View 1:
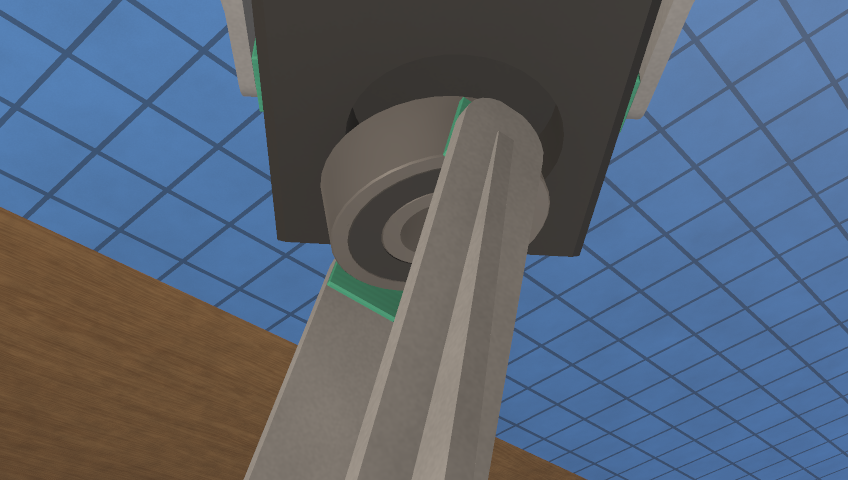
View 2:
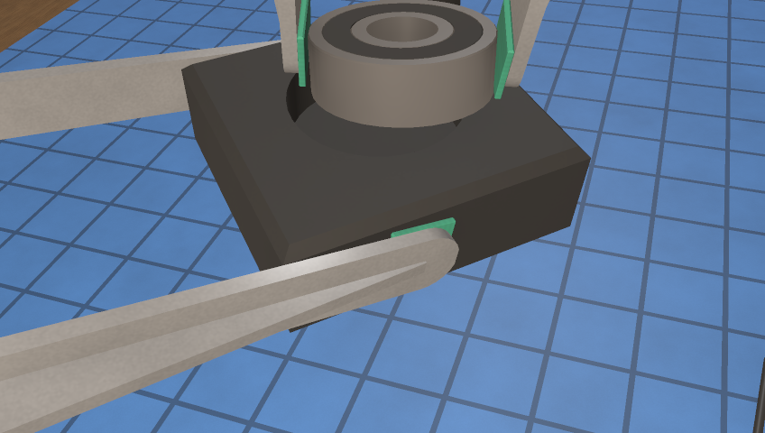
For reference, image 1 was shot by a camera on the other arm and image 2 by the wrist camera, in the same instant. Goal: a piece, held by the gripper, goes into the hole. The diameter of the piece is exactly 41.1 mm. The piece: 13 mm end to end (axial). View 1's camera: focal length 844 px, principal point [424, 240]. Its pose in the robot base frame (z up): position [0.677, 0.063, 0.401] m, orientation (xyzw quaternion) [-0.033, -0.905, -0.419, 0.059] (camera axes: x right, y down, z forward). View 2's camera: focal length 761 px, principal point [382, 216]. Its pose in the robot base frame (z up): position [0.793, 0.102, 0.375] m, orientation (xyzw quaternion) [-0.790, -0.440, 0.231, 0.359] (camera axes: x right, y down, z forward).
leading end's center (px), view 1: [426, 174]
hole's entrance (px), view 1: [454, 142]
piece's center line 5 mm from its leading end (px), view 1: [432, 194]
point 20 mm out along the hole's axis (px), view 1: [454, 220]
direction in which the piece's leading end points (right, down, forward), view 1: [-0.20, -0.80, 0.57]
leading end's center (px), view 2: [402, 86]
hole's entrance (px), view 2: [376, 95]
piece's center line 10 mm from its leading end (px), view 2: [402, 43]
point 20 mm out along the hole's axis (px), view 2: [378, 21]
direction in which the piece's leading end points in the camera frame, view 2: [0.01, 0.83, 0.55]
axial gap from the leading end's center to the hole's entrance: 4.9 mm
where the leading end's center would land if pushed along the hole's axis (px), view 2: [401, 103]
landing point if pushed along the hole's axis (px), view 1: [427, 156]

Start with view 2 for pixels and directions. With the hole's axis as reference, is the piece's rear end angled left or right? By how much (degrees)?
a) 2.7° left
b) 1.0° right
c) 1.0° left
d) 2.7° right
a

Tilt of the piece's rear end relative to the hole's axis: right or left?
left

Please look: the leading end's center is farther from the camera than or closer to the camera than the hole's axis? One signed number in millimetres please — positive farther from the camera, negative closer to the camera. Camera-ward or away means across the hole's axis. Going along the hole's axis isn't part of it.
-2.5

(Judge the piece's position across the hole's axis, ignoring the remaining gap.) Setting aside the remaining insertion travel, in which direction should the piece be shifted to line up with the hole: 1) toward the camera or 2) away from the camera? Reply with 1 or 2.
2

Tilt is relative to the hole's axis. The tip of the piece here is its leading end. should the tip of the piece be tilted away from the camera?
yes

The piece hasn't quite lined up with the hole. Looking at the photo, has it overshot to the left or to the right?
It has overshot to the right.
